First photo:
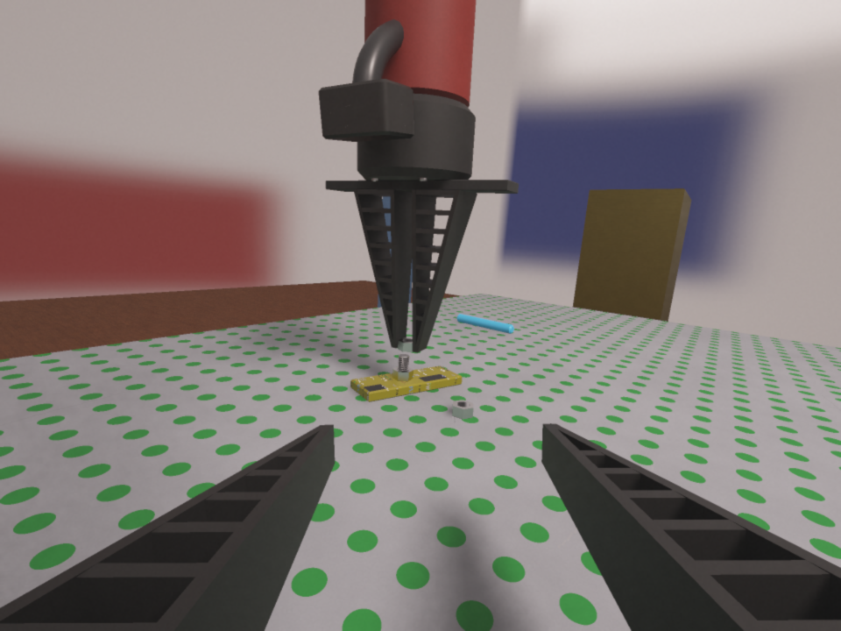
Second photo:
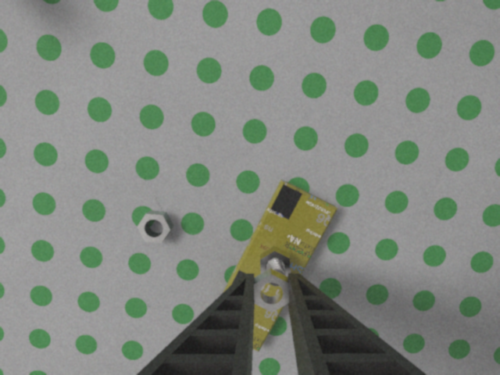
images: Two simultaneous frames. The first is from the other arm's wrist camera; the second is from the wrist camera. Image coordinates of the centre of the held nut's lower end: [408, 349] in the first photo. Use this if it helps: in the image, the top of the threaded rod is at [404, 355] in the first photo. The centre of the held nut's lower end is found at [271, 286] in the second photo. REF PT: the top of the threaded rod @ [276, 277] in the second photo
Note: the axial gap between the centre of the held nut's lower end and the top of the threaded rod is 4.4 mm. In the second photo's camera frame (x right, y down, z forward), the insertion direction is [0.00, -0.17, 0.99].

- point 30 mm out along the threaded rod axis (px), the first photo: [406, 313]
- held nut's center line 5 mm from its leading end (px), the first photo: [408, 342]
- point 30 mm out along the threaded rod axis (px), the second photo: [280, 318]
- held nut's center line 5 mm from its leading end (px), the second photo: [271, 291]
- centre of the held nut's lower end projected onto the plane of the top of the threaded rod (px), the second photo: [270, 281]
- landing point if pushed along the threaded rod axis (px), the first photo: [407, 355]
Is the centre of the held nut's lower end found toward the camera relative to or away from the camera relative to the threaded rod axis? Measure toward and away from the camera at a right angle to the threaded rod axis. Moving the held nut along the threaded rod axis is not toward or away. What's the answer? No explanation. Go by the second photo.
away
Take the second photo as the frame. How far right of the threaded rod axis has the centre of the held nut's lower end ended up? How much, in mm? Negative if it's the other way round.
-2
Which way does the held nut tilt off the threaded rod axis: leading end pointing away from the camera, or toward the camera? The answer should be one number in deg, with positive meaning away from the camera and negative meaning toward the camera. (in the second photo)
3
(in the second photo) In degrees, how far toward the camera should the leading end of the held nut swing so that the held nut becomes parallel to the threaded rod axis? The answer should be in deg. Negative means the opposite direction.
3
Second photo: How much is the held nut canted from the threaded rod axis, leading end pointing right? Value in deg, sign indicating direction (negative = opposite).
0
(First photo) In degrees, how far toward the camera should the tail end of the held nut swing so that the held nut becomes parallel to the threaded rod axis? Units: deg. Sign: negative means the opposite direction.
-3
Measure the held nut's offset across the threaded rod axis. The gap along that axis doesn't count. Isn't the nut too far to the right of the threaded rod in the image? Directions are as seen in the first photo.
Yes
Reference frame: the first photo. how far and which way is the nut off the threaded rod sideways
3 mm right
